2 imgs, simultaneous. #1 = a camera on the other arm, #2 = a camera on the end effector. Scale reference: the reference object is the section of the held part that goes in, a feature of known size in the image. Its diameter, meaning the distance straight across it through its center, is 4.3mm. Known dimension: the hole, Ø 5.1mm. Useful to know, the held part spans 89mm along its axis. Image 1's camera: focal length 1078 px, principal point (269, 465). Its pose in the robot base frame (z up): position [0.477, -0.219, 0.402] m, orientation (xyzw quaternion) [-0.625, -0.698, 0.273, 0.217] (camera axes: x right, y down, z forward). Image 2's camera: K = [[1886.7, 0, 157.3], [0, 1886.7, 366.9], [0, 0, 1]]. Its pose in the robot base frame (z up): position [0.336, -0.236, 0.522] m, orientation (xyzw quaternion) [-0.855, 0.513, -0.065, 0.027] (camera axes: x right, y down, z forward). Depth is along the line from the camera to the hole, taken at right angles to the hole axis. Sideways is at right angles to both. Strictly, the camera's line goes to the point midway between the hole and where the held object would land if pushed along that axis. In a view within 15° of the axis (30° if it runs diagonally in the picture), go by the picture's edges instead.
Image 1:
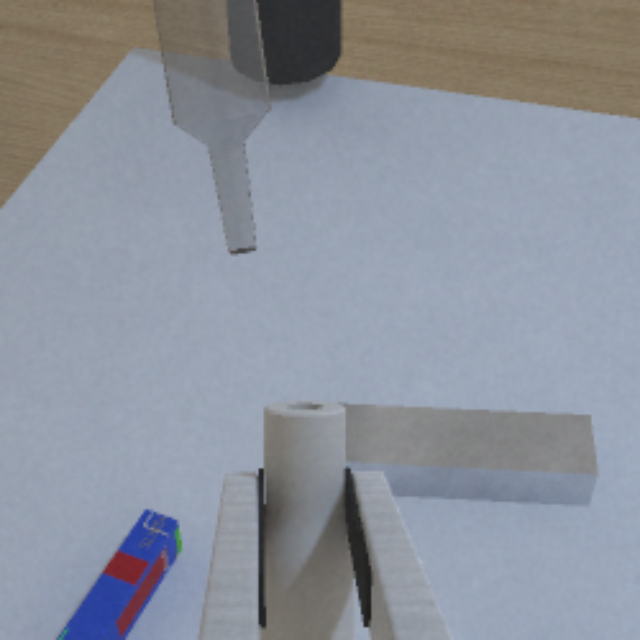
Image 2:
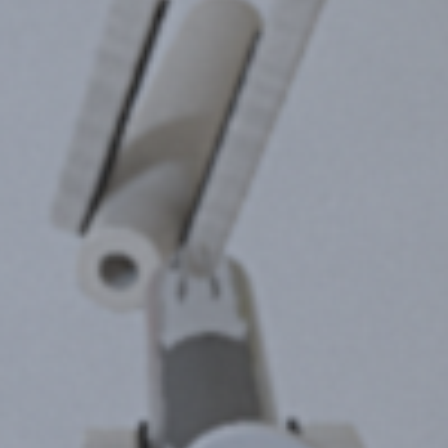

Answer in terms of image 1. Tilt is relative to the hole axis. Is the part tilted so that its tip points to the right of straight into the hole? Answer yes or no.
yes
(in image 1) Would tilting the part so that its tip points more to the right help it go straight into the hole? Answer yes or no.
no
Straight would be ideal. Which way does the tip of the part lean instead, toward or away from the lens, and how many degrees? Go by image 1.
Away from the lens, 9°
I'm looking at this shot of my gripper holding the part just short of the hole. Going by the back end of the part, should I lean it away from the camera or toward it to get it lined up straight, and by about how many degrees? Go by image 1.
Away from the camera, 9°
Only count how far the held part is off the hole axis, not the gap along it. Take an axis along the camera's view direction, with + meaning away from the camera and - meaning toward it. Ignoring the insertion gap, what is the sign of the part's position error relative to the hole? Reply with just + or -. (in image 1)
-
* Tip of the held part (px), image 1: (242, 250)
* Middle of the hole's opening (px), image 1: (304, 406)
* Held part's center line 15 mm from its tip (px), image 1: (222, 118)
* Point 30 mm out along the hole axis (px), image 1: (305, 179)
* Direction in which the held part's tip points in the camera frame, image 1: [0.14, 0.92, 0.37]
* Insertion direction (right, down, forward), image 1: [0.01, 0.98, 0.22]
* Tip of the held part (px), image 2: (194, 254)
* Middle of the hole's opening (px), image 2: (118, 271)
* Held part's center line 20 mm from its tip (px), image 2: (201, 317)
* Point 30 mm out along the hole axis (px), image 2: (67, 385)
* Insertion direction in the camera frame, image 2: [0.16, -0.45, 0.88]
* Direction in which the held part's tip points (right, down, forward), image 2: [-0.02, -0.36, 0.93]
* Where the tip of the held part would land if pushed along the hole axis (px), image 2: (221, 182)
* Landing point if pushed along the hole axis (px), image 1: (244, 428)
